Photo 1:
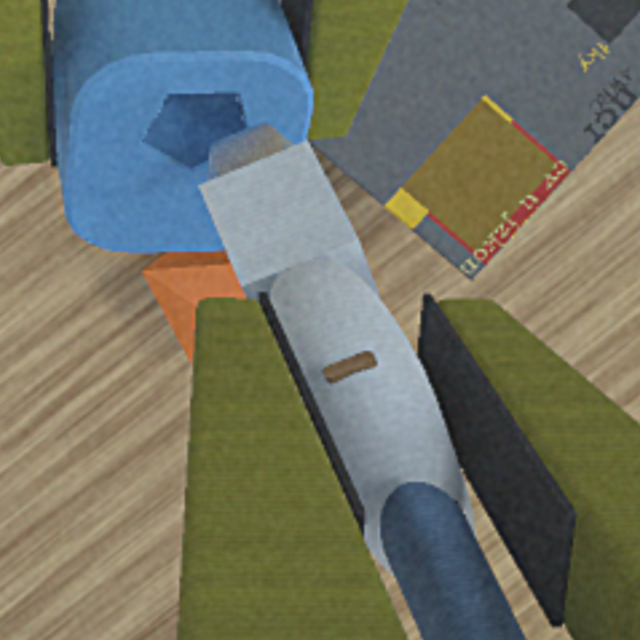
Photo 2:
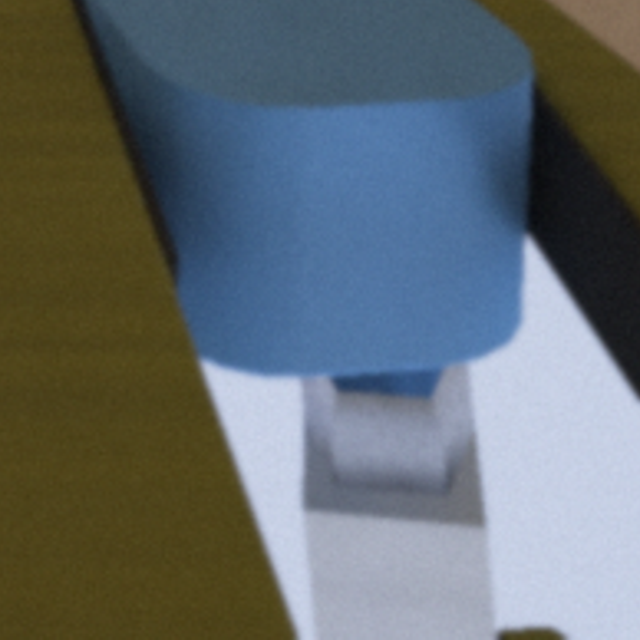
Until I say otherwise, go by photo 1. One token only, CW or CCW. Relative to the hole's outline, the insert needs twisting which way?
CW

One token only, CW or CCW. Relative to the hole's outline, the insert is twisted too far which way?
CCW

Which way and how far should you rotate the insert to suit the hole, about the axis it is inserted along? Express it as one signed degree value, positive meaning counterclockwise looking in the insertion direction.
-24°

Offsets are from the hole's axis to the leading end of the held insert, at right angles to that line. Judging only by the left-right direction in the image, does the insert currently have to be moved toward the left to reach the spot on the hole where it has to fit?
Yes

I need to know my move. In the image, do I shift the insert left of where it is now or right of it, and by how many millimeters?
Left of it, 4 mm

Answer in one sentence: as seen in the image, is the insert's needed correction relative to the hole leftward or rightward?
Its needed correction is leftward.

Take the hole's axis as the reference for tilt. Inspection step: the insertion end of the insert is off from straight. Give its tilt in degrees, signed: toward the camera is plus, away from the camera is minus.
5°

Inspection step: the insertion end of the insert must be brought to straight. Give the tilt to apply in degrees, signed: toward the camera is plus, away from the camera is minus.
-5°

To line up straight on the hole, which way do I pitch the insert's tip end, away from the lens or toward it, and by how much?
Away from the lens, 5°

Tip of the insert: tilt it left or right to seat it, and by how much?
Right by 7°
